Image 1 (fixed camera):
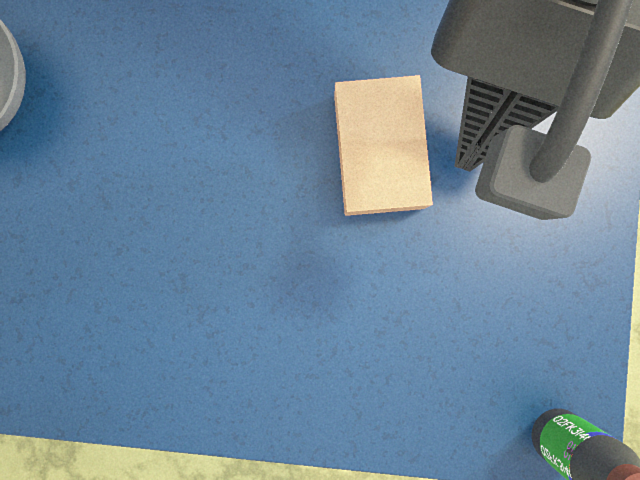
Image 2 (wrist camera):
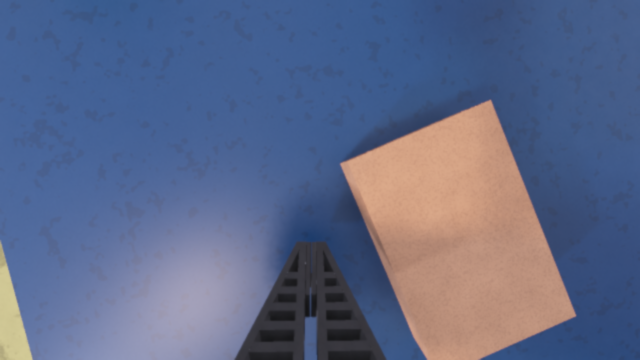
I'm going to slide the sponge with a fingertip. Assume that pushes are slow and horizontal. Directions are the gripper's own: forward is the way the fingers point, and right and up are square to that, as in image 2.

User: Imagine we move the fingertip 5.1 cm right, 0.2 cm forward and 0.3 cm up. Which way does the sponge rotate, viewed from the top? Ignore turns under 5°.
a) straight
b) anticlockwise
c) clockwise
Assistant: a
